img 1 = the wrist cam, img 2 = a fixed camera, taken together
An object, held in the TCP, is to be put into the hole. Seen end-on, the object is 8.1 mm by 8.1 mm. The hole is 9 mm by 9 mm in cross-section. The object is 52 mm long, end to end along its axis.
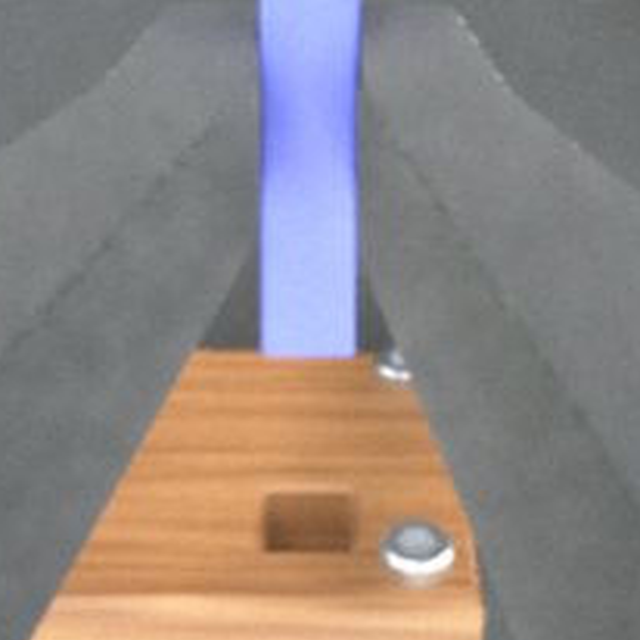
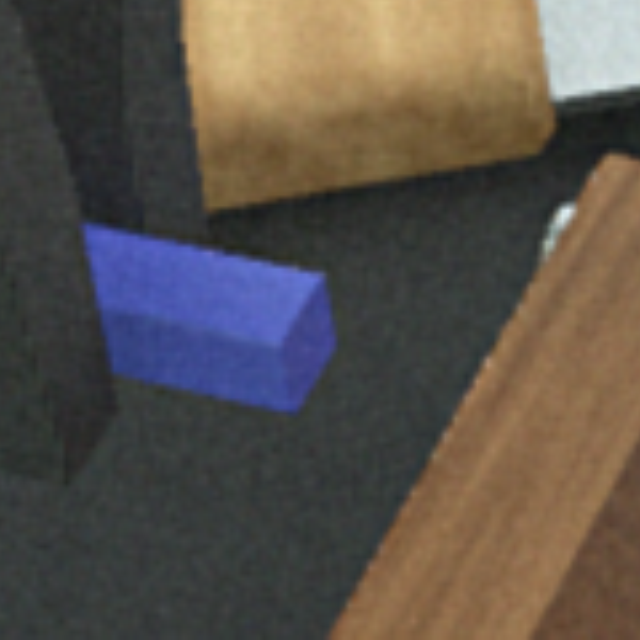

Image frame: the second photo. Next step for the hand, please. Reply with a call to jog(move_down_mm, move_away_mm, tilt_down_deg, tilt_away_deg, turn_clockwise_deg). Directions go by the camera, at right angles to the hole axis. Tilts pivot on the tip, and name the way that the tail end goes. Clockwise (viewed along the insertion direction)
jog(0.0, 0.0, 0, 0, 0)
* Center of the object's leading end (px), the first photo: x=309, y=332
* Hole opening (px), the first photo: x=308, y=517
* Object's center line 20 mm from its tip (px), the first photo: x=310, y=125
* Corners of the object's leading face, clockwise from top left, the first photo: x=267, y=309, x=353, y=310, x=353, y=356, x=261, y=355
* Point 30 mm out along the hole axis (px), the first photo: x=309, y=228
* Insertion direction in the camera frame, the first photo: [-0.02, 0.96, 0.27]
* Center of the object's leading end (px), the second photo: x=308, y=344
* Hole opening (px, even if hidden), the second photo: x=537, y=396
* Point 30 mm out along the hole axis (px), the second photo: x=190, y=318
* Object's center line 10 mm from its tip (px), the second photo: x=193, y=319
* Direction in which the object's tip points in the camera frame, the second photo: [0.94, 0.14, -0.32]
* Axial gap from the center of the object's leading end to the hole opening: 19.7 mm
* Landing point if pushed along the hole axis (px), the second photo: x=537, y=396
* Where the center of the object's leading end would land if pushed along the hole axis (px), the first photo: x=308, y=517
